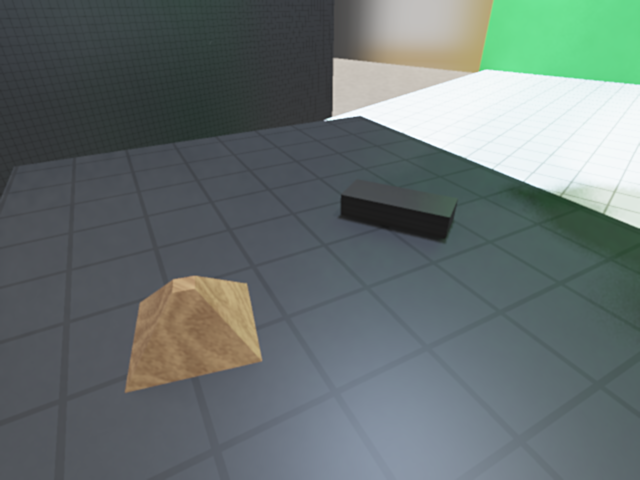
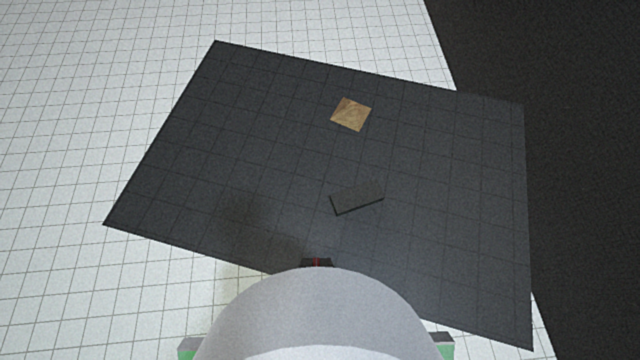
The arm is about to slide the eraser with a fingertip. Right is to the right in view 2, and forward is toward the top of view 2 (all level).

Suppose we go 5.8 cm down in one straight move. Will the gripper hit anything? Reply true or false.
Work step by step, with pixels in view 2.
Path of the gripper's tip: (316, 261) to (316, 269)
Height above the table: 11.3 cm to 5.4 cm
Nothing is in the way.
Answer: false
